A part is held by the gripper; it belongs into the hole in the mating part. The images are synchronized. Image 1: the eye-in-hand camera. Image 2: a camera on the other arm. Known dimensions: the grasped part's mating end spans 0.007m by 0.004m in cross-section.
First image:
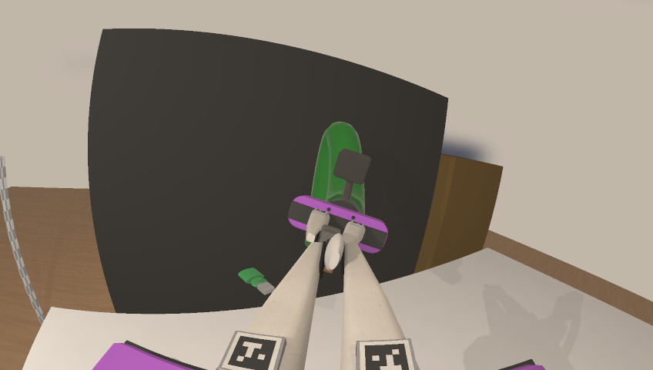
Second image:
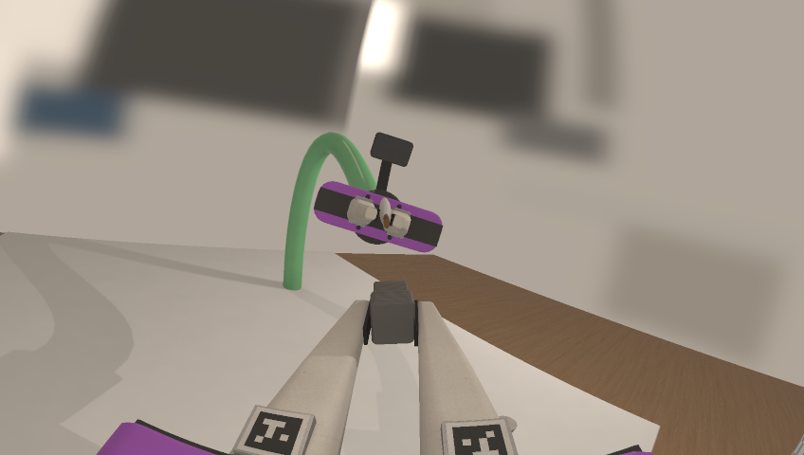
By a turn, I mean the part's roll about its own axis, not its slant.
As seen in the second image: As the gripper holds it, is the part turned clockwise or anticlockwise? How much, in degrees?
20 degrees anticlockwise
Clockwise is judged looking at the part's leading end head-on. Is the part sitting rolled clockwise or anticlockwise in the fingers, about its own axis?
Anticlockwise
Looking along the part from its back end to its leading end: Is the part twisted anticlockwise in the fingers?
No
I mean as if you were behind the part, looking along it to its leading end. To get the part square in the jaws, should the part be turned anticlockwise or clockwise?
Anticlockwise
